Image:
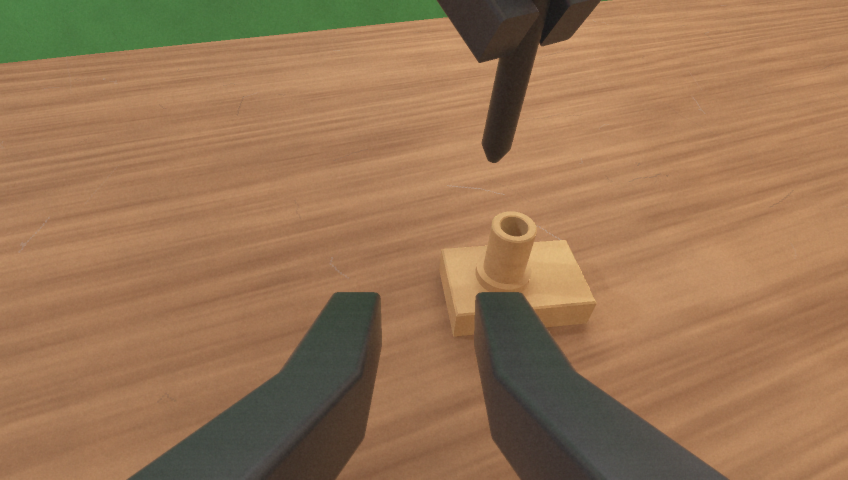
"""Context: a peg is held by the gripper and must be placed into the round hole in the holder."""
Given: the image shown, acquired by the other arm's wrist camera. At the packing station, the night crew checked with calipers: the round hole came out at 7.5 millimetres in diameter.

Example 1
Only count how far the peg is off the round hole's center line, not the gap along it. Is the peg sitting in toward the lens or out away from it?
in

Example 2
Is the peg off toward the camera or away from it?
toward

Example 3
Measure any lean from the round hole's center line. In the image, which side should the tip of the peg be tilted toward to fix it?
Right

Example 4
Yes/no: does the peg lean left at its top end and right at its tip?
no

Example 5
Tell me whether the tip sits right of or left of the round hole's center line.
left

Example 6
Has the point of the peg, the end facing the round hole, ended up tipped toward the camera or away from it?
Away from it

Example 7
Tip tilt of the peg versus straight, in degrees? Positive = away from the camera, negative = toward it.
+2.5°

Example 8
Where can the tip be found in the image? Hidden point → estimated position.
(493, 158)

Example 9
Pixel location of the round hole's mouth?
(514, 225)

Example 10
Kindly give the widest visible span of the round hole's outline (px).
29 px

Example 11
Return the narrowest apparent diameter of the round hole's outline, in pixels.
19 px

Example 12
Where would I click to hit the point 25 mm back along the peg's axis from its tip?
(517, 56)

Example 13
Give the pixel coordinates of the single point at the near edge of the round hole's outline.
(512, 235)

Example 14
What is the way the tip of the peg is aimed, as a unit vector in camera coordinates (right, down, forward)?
[-0.08, 0.65, 0.75]

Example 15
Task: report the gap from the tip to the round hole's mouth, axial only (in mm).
21.2 mm

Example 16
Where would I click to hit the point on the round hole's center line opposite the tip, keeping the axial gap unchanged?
(531, 160)

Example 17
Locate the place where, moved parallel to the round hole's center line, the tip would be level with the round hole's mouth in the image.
(481, 224)

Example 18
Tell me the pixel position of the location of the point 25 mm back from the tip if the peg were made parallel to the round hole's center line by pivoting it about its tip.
(511, 53)
